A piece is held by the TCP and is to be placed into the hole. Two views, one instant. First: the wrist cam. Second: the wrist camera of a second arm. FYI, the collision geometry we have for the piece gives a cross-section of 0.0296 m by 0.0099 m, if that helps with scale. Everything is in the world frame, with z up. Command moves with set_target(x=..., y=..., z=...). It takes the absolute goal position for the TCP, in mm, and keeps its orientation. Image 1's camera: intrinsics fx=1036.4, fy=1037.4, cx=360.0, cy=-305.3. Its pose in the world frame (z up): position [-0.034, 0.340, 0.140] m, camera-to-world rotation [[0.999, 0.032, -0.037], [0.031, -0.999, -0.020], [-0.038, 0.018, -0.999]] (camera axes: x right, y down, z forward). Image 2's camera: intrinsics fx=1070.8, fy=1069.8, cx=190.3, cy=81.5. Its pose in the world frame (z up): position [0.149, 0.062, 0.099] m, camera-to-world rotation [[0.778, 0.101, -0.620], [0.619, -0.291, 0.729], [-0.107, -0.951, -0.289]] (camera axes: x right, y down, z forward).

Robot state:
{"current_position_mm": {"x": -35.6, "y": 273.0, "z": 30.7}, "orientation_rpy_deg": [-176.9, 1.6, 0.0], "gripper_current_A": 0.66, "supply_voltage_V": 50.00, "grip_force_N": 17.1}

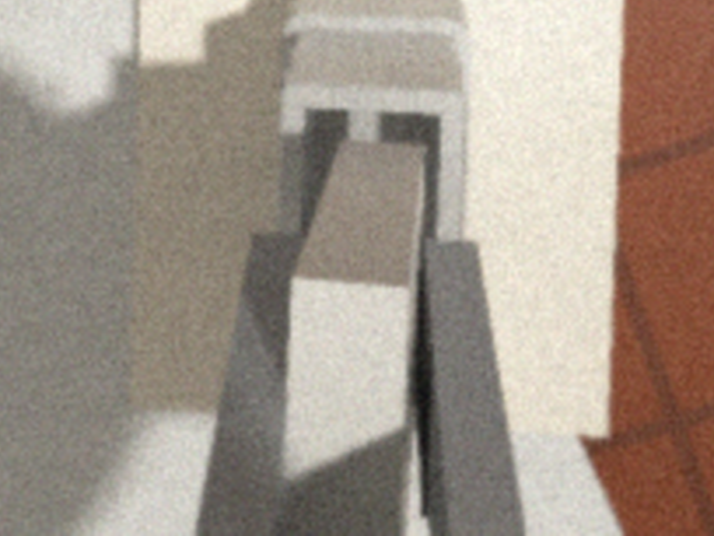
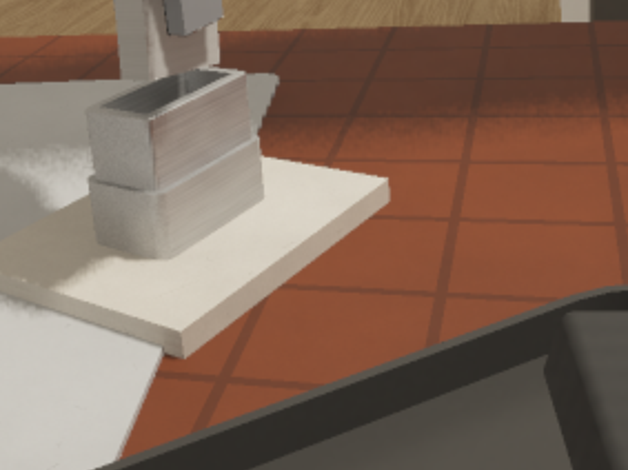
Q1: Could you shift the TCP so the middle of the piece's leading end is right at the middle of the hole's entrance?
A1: set_target(x=-37.0, y=271.8, z=25.7)

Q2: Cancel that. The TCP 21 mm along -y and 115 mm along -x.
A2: set_target(x=-150.6, y=252.0, z=30.7)
